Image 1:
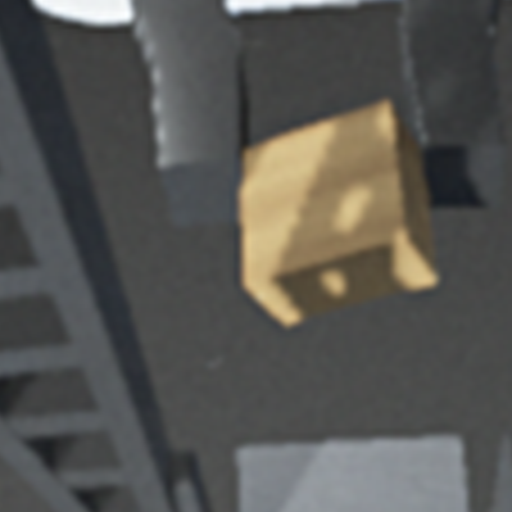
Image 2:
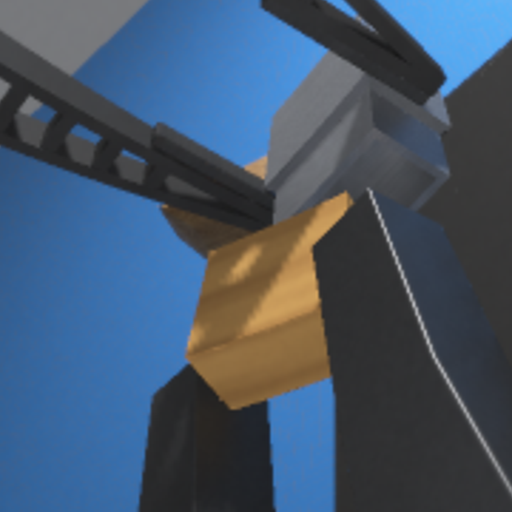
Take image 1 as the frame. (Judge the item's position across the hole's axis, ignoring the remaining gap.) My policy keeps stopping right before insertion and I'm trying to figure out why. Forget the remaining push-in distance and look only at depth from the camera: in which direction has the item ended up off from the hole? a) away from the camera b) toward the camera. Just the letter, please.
b
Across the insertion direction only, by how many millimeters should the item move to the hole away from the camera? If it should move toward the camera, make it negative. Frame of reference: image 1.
+10.7 mm
